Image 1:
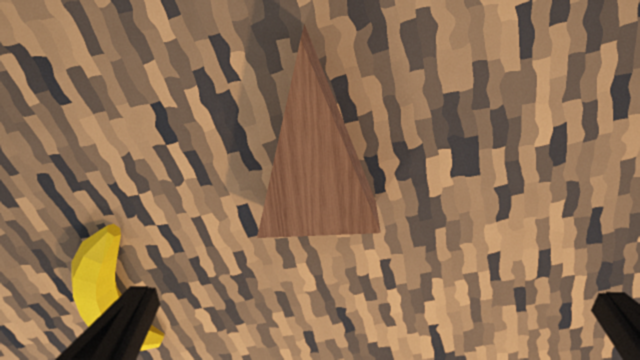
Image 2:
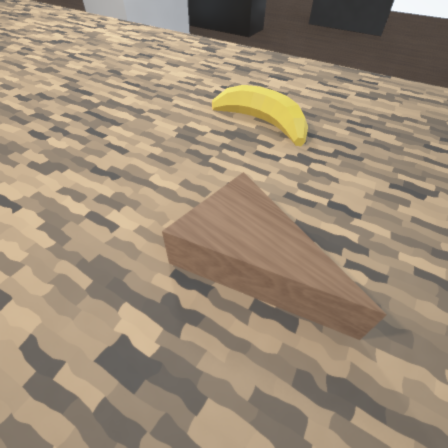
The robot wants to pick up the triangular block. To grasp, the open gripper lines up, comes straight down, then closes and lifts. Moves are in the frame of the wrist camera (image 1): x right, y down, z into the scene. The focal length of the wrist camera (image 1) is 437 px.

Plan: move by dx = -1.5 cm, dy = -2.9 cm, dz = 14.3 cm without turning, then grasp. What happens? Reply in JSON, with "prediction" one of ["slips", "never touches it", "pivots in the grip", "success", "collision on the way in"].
{"prediction": "success"}
